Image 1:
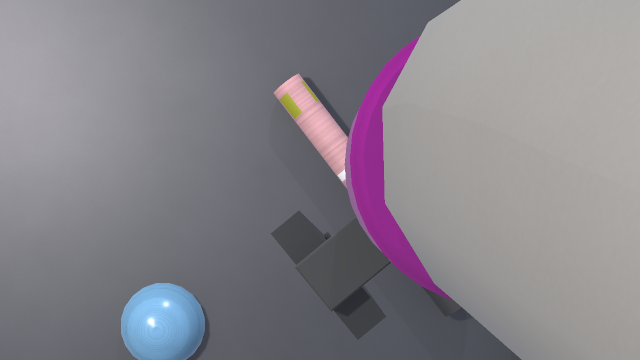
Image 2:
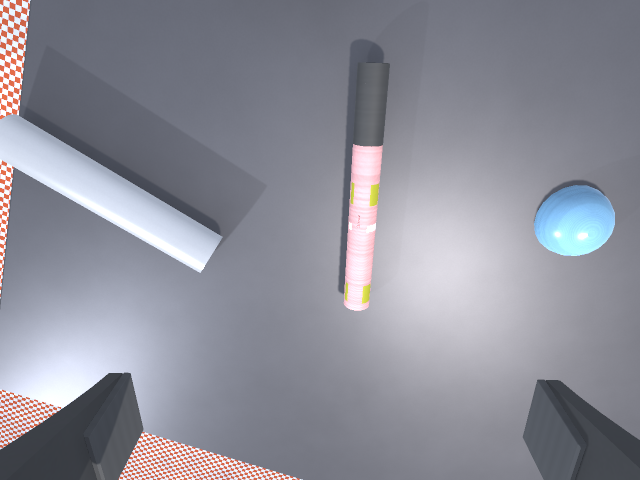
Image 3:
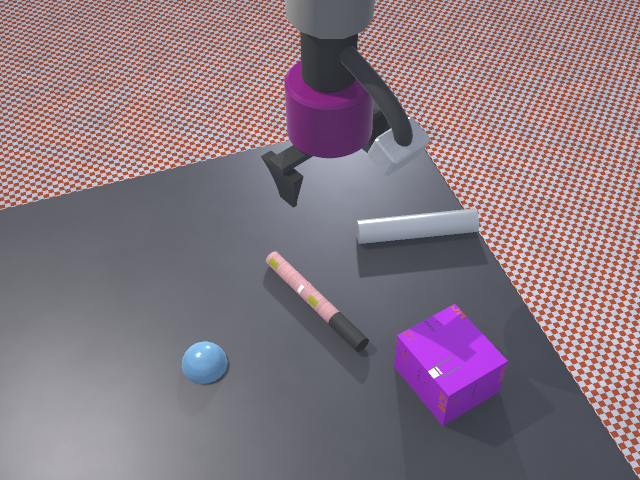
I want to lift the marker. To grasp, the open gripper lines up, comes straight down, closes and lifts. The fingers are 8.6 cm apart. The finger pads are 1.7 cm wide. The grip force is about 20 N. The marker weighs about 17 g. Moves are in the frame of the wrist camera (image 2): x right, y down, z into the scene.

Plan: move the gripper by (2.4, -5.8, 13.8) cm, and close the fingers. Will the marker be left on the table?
Yes.

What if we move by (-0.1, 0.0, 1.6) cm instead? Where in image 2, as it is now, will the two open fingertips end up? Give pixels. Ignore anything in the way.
(163, 377) and (494, 382)

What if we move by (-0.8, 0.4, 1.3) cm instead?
(129, 398) and (472, 405)

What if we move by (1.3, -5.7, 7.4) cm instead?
(251, 186) and (469, 187)
